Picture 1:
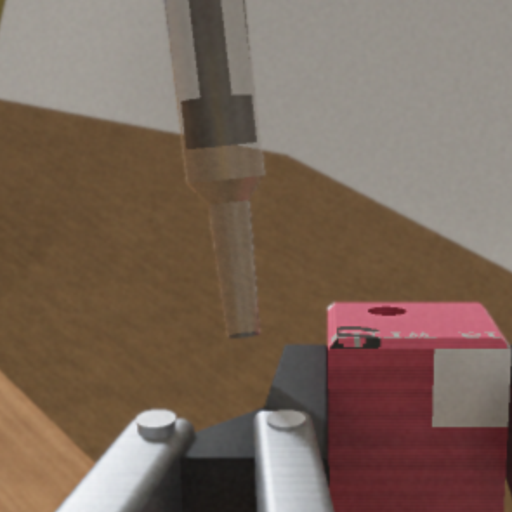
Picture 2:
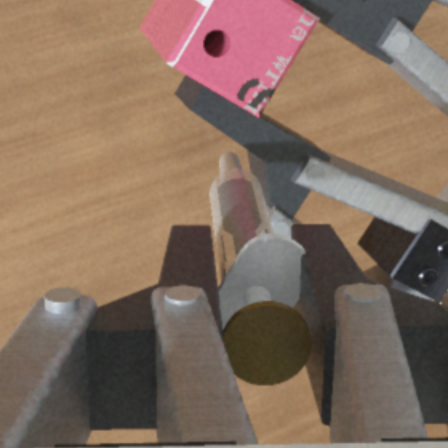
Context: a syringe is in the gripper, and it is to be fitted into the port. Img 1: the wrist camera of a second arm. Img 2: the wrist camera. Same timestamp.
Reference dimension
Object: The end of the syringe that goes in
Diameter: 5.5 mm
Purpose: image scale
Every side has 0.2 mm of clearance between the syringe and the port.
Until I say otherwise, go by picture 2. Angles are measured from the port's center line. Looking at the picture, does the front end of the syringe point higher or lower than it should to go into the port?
higher
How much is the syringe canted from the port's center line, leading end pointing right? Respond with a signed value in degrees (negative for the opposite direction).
7
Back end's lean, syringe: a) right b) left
b
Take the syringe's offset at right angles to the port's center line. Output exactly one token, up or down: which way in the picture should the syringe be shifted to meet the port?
up
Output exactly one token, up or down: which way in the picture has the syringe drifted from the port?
down
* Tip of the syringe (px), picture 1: (243, 335)
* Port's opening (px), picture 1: (387, 311)
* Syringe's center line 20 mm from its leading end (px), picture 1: (226, 184)
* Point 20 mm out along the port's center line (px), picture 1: (389, 175)
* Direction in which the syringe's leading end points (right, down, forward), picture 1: [0.10, 0.98, 0.16]
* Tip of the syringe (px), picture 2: (229, 161)
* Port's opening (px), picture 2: (216, 43)
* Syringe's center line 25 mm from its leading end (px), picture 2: (237, 201)
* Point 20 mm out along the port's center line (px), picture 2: (235, 58)
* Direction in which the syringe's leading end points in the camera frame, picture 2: [-0.04, -0.36, 0.93]
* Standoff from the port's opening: 0.4 mm
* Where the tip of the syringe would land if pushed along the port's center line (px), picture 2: (229, 161)
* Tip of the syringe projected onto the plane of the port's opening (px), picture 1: (243, 338)
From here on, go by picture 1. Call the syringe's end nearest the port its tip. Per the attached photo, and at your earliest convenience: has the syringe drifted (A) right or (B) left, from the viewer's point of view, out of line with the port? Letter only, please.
B
